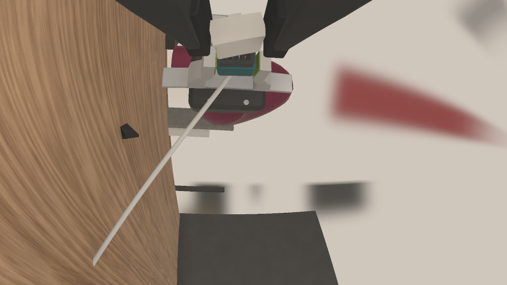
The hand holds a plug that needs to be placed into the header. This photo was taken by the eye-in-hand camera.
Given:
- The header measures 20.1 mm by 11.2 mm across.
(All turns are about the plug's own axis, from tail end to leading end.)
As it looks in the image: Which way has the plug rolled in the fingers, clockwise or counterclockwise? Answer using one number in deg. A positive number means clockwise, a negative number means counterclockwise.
-14
